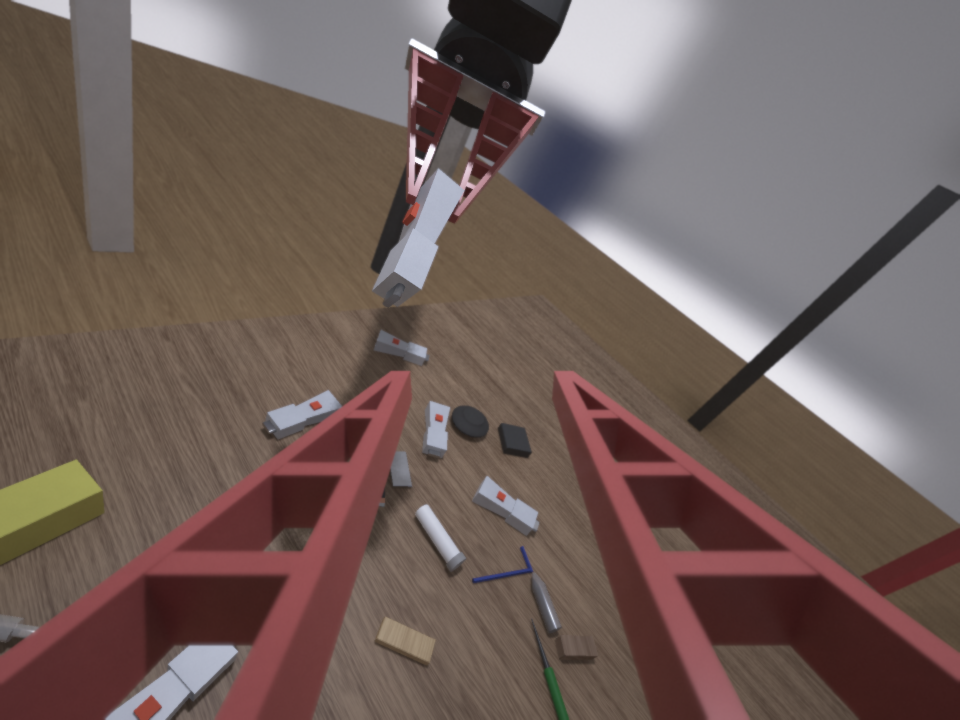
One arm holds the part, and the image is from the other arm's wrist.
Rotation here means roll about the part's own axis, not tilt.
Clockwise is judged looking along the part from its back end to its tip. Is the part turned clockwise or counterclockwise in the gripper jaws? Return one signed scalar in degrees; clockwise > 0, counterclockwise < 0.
-17
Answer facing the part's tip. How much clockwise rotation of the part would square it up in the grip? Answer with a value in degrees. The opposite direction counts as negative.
-17
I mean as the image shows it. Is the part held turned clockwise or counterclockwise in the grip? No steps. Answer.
Clockwise
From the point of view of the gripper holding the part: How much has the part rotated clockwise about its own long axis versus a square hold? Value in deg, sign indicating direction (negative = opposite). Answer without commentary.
-17
